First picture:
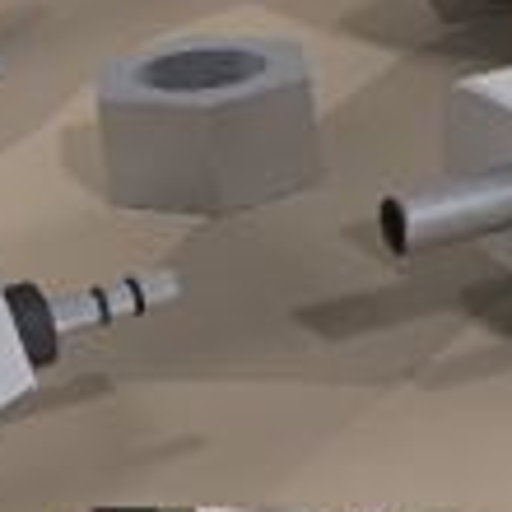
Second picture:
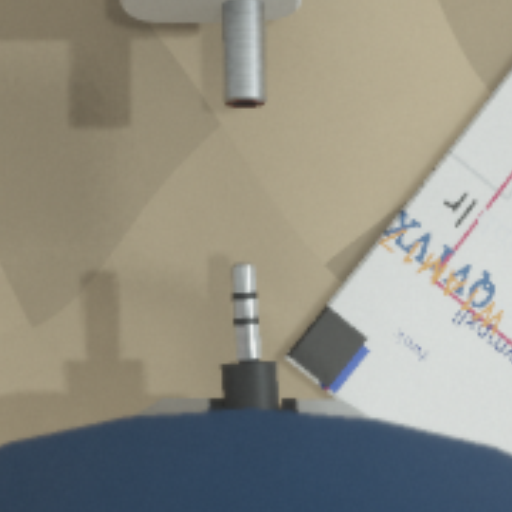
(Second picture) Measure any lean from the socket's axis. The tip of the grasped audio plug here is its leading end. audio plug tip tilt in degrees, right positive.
-3
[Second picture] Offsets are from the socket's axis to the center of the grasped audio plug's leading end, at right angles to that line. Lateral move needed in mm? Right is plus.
1 mm
